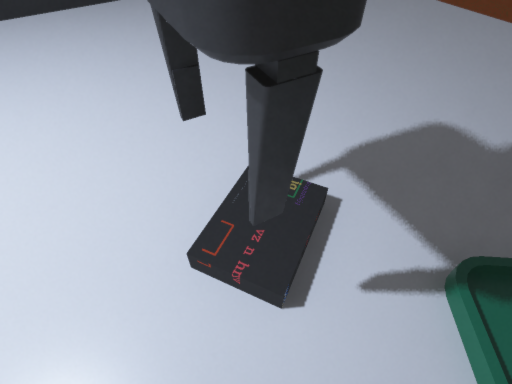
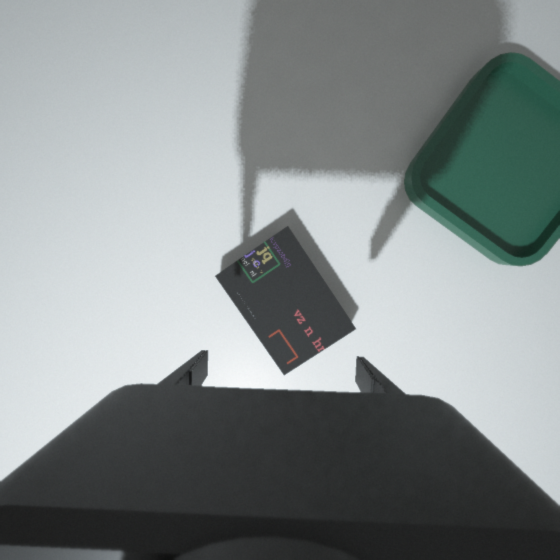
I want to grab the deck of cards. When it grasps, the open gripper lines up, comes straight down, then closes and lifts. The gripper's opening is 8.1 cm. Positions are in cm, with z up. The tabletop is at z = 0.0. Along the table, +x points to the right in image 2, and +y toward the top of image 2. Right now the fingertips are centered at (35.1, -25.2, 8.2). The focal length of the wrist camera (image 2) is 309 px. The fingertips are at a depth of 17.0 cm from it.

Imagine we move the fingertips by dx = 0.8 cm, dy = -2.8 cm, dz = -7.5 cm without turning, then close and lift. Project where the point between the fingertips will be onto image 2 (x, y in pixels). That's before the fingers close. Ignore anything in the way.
(292, 365)

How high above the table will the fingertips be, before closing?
0.8 cm

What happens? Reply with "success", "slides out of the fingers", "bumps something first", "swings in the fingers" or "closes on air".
slides out of the fingers
